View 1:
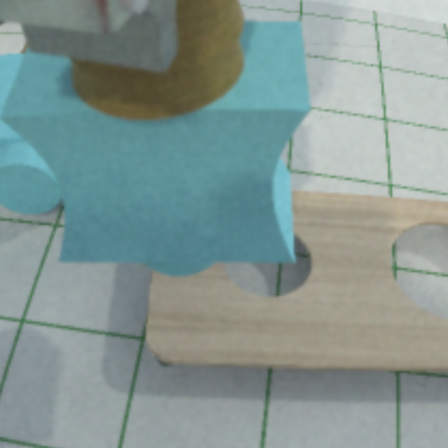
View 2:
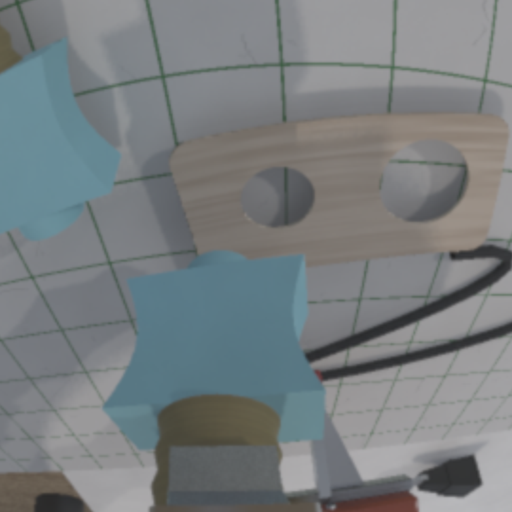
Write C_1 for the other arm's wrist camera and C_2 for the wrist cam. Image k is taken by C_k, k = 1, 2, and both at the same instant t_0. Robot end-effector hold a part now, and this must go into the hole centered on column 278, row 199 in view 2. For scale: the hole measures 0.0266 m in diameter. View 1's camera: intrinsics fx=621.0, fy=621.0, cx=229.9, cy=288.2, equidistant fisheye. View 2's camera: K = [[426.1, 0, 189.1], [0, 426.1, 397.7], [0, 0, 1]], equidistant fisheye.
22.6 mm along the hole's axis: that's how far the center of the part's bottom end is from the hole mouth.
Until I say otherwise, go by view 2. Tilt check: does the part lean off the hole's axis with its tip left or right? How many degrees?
Right, 4°

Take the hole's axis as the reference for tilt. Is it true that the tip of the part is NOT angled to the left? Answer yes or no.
yes

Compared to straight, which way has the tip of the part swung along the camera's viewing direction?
Toward the camera

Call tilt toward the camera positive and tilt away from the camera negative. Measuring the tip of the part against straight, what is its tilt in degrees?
+2°

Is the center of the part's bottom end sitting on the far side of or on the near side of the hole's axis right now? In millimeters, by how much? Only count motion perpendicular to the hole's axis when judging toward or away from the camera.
Far side, 11.8 mm

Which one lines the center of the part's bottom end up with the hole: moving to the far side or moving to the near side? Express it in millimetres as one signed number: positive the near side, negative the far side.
11.8

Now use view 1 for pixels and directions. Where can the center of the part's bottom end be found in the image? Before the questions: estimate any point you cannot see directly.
x=181, y=238

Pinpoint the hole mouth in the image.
x=267, y=258

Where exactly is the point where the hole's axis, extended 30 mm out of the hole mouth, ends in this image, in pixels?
x=278, y=189

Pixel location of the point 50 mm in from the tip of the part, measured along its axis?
x=159, y=82

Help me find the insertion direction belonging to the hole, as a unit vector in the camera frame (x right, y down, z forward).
[-0.05, 0.56, 0.83]

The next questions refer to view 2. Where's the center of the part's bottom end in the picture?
x=221, y=276

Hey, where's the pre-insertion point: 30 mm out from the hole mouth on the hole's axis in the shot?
x=293, y=251

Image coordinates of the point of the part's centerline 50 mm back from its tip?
x=219, y=409

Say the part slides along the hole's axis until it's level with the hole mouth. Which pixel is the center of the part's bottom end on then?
x=217, y=236

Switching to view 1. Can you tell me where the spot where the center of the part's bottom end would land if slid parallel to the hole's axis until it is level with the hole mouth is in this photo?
x=182, y=288

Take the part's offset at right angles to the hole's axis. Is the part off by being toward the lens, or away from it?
Toward the lens, 12.5 mm.

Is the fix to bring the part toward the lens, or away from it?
Away from the lens, 12.5 mm.
